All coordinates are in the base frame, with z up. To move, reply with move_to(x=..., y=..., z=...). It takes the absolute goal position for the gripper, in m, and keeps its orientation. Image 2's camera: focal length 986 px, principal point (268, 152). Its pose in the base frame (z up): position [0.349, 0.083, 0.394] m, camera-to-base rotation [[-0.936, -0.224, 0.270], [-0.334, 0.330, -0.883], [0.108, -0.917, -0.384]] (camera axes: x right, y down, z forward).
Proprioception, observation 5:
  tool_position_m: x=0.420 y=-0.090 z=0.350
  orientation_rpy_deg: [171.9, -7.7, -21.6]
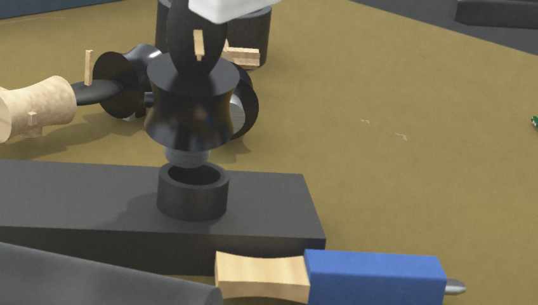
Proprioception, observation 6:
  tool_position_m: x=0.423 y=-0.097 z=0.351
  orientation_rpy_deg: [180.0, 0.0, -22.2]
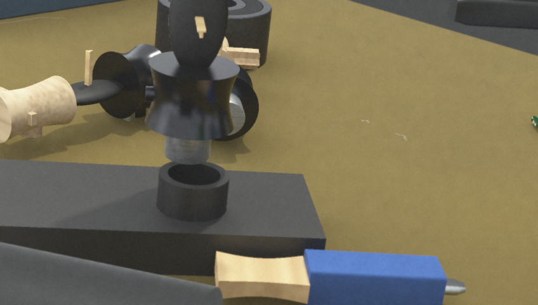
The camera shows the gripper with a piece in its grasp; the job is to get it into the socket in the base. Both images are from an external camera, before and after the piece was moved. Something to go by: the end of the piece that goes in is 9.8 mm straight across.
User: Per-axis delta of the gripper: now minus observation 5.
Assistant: x=0.003 y=-0.007 z=0.001
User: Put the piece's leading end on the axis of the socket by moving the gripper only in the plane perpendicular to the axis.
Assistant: move_to(x=0.419, y=-0.093, z=0.351)
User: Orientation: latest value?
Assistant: [180.0, 0.0, -22.2]
